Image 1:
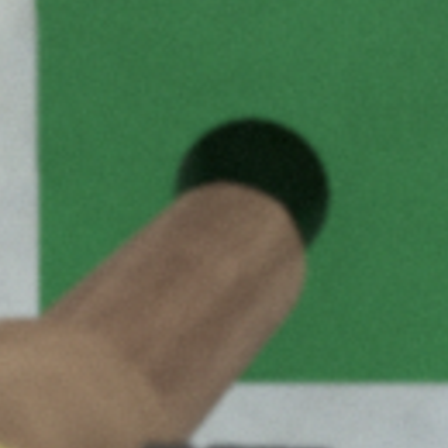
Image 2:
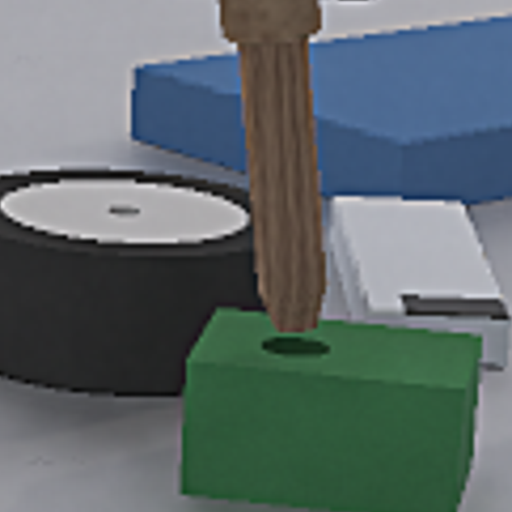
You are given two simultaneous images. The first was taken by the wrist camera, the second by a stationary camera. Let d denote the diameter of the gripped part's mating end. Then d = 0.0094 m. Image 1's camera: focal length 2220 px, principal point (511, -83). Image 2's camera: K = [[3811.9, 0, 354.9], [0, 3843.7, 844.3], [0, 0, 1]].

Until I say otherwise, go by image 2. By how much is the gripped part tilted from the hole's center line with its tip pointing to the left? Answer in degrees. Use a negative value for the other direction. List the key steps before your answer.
Tip at (296, 327)
30 mm back along its center line: (278, 106)
If it were straight, that would be at (310, 106)
The difference has a component of 32.6 px to the left
At about 7.53 px/mm, that's 32.6 / 7.53 = 4.3 mm
Its rear end leans asin(4.3 / 30) = 8° that way, so its tip points to the right
Final answer: -8

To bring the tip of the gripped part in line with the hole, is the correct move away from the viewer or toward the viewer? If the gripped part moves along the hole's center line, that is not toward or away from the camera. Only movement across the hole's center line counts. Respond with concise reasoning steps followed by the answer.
Image 2: tip at (296, 327), hole at (295, 347)
Image 1: tip at (248, 240), hole at (251, 195)
Let g be the gap along the axis, d the offset away from image 2's camera, and s the offset to the right in image 2
s ≈ -0.1 mm
In image 2 it looks 2.7 mm out along the axis: 0.96 g + 0.27 d = 2.7
In image 1 it looks 2.5 mm out along the axis: 0.23 g - 0.85 d - 0.48 s = 2.5
Solving: g = 3.4 mm, d = -2.0 mm
Final answer: Away
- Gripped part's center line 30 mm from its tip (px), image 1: (98, 395)
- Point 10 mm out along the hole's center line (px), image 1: (235, 232)
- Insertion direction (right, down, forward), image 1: [-0.03, -0.09, 1.00]
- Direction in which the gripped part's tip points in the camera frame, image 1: [0.12, -0.10, 0.99]
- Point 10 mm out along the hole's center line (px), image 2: (300, 275)
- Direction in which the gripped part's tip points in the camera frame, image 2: [0.07, 0.92, 0.39]
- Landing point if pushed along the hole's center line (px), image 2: (294, 351)
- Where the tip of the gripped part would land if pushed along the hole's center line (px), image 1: (253, 227)
